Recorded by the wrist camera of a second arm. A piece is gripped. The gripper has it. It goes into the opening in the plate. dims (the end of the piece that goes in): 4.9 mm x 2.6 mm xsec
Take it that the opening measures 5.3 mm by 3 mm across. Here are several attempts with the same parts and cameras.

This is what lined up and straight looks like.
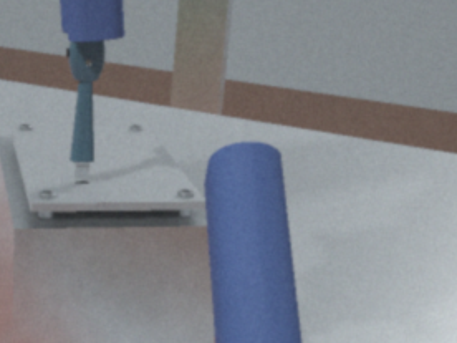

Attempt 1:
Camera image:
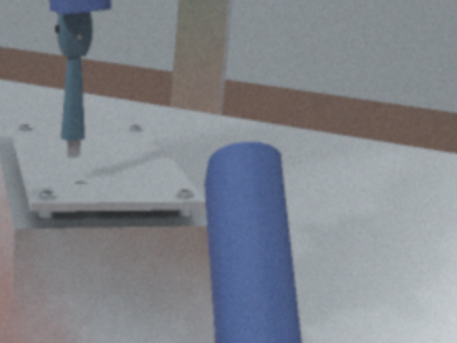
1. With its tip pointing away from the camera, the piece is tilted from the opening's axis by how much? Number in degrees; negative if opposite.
-5
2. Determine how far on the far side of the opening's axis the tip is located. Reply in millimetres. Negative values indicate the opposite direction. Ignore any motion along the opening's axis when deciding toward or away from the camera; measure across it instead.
1.1
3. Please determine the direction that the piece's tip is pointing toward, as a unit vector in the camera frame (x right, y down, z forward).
[-0.03, 0.96, 0.28]

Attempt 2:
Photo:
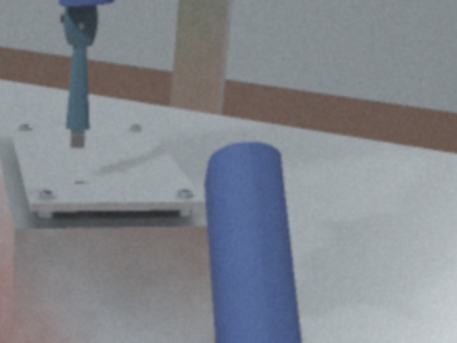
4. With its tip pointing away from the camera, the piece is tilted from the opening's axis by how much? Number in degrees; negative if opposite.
-9
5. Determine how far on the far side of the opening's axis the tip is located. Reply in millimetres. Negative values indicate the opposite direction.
2.9
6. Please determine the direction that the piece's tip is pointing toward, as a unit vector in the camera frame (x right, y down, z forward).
[-0.03, 0.98, 0.21]

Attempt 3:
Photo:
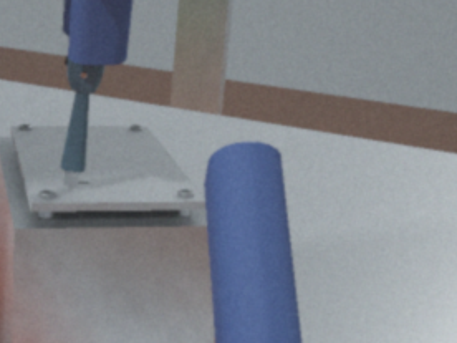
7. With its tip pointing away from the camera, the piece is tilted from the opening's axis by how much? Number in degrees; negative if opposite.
9
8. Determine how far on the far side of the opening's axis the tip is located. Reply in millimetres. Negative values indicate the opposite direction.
-6.4
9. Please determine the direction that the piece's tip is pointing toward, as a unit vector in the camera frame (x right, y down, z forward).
[-0.13, 0.86, 0.50]

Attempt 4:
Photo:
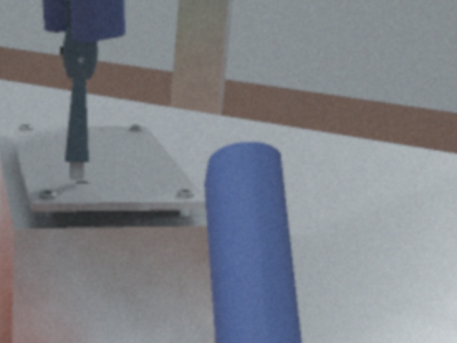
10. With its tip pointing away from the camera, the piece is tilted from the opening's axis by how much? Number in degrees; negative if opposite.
-4
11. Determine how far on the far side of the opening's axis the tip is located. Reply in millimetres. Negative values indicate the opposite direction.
-2.6
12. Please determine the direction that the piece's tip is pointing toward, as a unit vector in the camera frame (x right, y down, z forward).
[-0.04, 0.95, 0.30]

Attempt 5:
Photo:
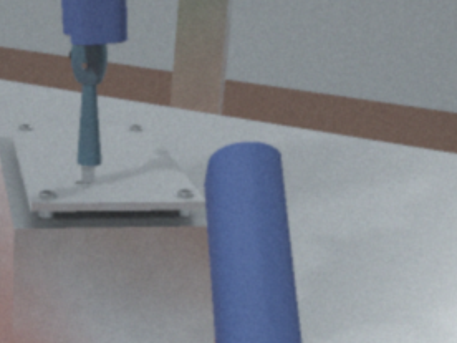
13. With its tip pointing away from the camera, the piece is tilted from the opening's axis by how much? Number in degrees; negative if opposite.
1
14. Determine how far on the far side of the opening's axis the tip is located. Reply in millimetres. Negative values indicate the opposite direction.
-1.7
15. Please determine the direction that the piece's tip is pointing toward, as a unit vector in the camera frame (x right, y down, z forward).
[-0.01, 0.92, 0.39]

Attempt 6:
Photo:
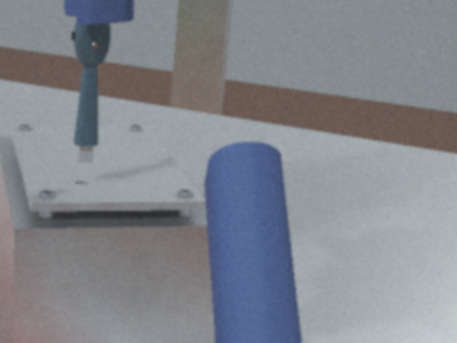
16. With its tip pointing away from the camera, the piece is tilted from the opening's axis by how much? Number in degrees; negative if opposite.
4
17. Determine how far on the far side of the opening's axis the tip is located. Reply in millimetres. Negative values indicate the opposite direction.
-0.8
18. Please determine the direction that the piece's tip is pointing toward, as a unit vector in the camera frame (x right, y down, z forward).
[-0.06, 0.90, 0.43]
